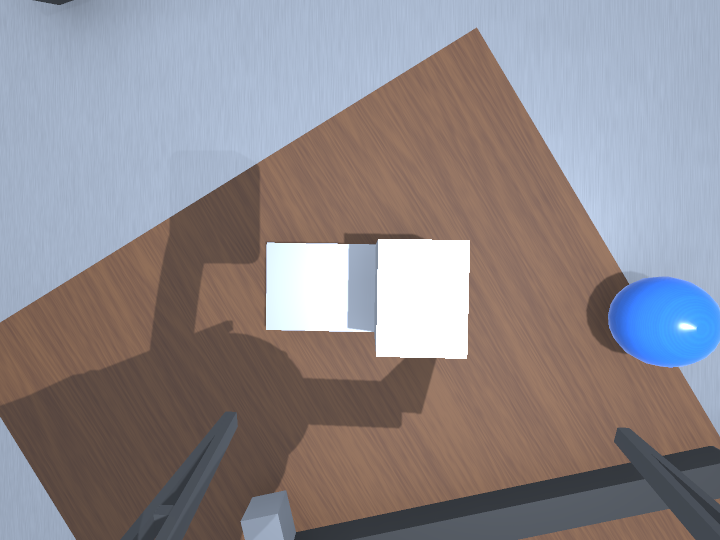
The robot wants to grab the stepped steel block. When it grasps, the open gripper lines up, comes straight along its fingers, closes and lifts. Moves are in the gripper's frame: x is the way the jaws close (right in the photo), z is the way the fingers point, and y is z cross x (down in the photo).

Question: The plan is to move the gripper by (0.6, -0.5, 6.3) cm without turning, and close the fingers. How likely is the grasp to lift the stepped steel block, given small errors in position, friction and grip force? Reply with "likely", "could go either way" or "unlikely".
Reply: could go either way
